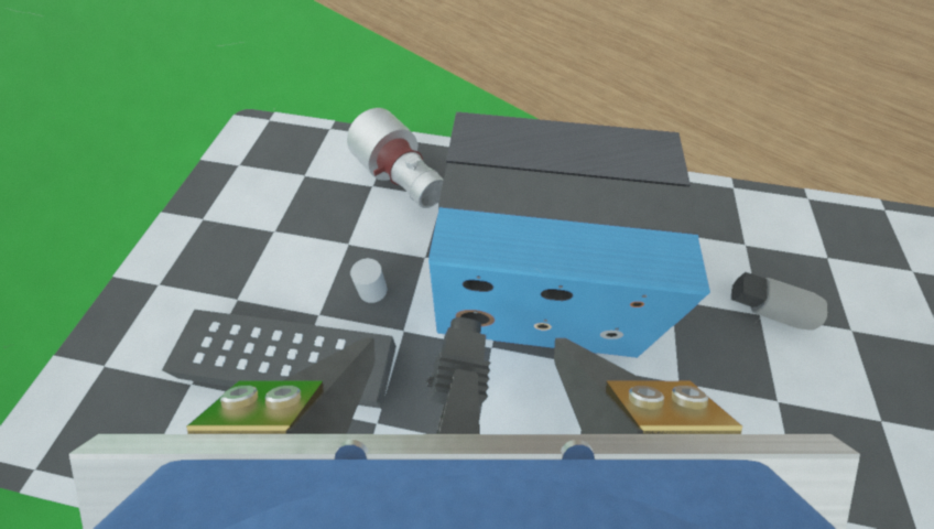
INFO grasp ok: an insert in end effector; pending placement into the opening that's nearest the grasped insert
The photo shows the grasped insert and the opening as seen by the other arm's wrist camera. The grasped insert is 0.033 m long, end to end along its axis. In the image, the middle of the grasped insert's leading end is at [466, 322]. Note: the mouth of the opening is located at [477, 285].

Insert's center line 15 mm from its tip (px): [461, 356]
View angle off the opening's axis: 61 degrees
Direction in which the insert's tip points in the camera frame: [0.12, -0.84, 0.53]
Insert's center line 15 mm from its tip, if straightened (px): [461, 356]
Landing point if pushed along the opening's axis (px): [471, 285]
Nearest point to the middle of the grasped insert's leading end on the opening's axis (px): [473, 323]
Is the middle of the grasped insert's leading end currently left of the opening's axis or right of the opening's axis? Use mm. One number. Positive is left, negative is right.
+3
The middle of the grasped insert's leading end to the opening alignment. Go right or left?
Right
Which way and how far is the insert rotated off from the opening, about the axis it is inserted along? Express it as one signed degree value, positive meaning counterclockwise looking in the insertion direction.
-11°
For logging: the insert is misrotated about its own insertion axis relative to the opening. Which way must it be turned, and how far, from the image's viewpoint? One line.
counterclockwise 11 degrees
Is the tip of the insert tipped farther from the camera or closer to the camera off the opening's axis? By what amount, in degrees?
0 degrees
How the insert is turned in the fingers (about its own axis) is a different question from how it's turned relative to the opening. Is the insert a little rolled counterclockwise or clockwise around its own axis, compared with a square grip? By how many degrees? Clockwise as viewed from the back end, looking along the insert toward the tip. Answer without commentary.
Clockwise, 4 degrees
